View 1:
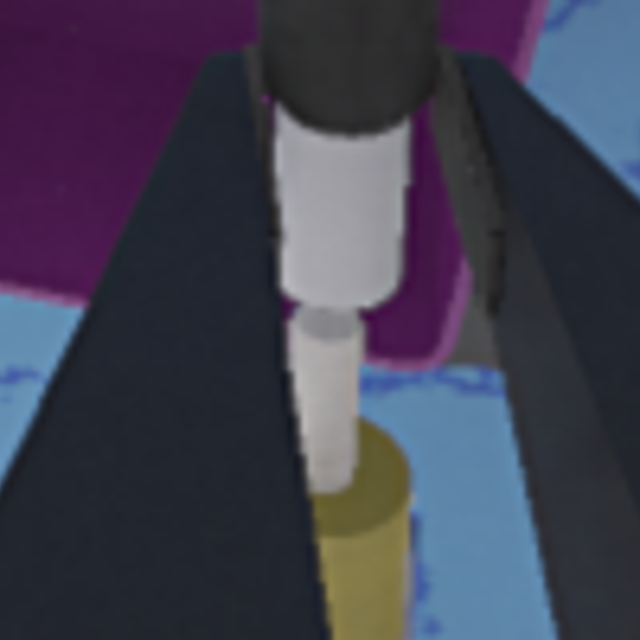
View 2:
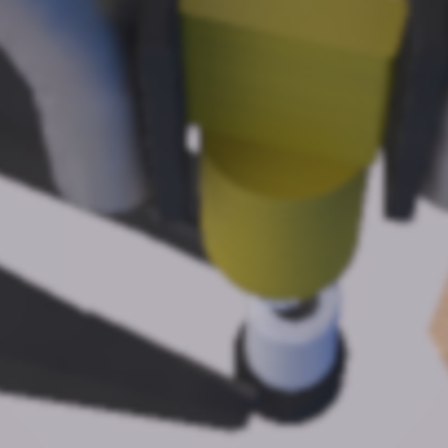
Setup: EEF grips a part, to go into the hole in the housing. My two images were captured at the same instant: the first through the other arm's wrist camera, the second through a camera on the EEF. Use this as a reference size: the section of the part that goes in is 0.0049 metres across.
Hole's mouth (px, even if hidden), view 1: x=334, y=273
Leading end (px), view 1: x=327, y=320
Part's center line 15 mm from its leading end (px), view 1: x=318, y=492
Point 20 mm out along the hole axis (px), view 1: x=321, y=501
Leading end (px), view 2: x=279, y=284
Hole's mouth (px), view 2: x=294, y=297
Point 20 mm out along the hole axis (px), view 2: x=300, y=210
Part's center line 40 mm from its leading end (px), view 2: x=289, y=76
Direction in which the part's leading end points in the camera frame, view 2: [0.01, 0.39, 0.92]
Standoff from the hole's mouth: 2.9 mm
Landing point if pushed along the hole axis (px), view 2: x=278, y=296
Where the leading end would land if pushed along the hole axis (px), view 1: x=329, y=285

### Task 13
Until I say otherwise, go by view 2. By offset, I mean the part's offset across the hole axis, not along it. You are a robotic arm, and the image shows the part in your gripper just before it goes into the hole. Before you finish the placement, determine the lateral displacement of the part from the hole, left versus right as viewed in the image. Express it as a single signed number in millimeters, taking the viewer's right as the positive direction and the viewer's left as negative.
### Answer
-1.5 mm

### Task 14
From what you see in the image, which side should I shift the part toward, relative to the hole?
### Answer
The right

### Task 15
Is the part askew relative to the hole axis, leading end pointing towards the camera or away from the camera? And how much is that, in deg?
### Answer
0 deg

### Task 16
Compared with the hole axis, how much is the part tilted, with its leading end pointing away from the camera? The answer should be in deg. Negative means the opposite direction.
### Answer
0
